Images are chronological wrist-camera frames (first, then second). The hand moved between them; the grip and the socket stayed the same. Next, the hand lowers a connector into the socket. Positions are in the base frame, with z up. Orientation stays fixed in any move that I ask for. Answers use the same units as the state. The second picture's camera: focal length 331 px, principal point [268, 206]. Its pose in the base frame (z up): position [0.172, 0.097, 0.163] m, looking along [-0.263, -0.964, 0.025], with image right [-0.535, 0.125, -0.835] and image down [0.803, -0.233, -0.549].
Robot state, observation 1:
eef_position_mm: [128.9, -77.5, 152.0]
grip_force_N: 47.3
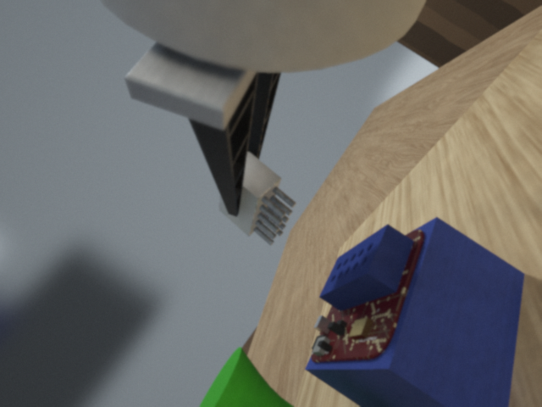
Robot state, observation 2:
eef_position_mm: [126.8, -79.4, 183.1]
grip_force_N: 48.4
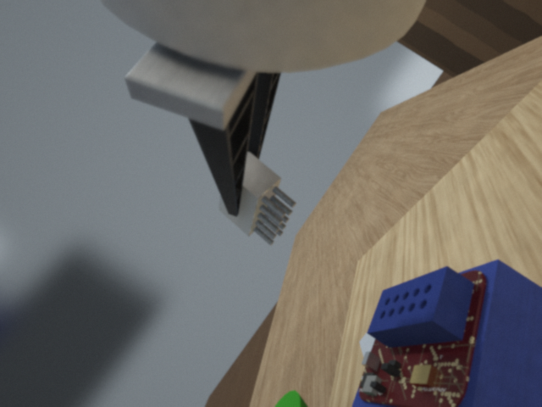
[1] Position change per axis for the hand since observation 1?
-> [-2.1, -1.9, 31.1]

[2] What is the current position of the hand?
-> [126.8, -79.4, 183.1]

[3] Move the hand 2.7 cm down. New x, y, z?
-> [126.8, -79.4, 156.1]
